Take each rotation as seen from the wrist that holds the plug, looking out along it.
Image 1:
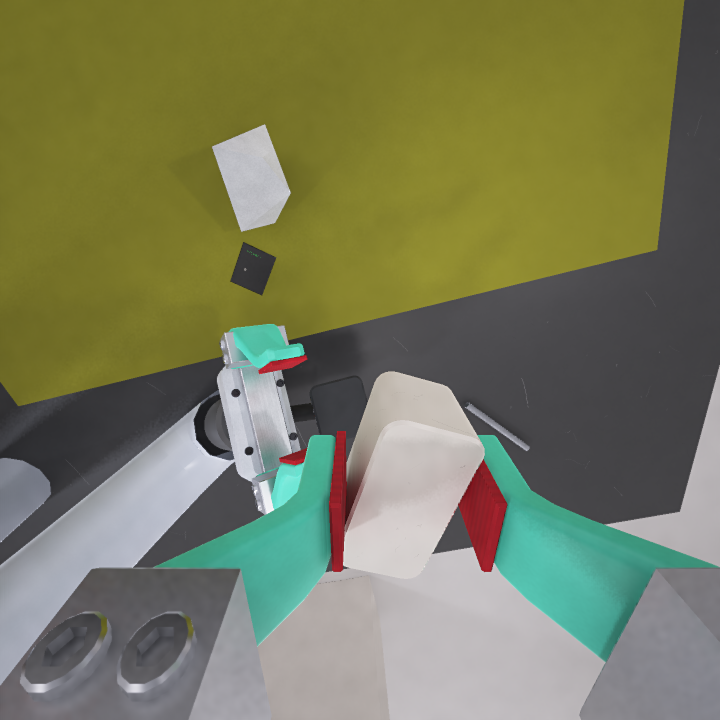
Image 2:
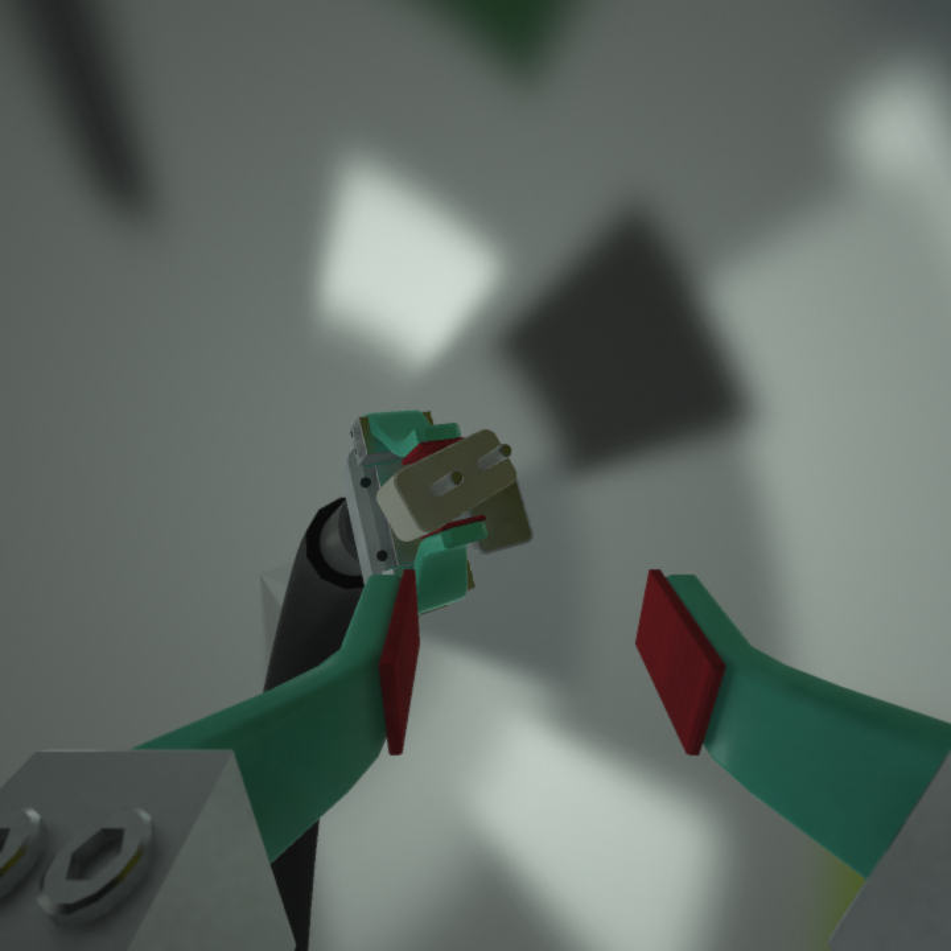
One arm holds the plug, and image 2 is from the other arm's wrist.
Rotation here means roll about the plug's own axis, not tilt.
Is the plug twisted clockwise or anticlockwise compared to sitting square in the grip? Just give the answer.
clockwise
